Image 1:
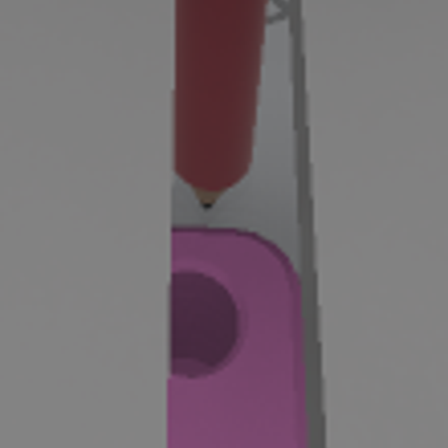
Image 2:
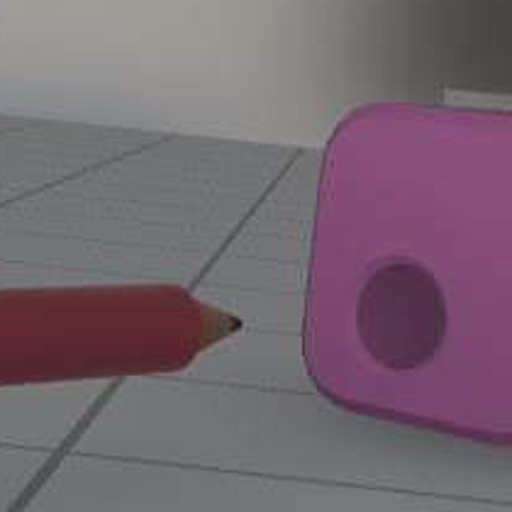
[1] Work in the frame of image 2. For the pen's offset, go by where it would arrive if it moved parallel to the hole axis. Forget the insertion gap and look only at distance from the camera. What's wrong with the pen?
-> Too far from the camera.
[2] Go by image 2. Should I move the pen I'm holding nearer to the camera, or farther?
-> I should move it nearer.
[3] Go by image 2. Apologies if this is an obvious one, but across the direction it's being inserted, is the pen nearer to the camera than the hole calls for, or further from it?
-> further
